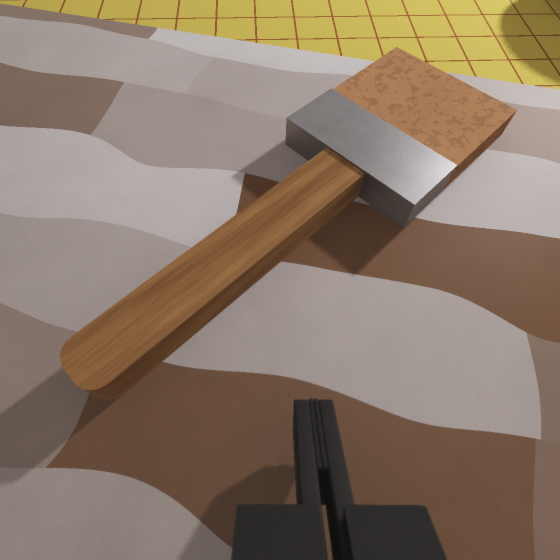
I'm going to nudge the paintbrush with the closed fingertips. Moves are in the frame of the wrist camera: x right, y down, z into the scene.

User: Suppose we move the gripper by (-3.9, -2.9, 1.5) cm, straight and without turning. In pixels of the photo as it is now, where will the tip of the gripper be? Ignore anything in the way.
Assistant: (175, 300)

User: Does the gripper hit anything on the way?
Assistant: Yes
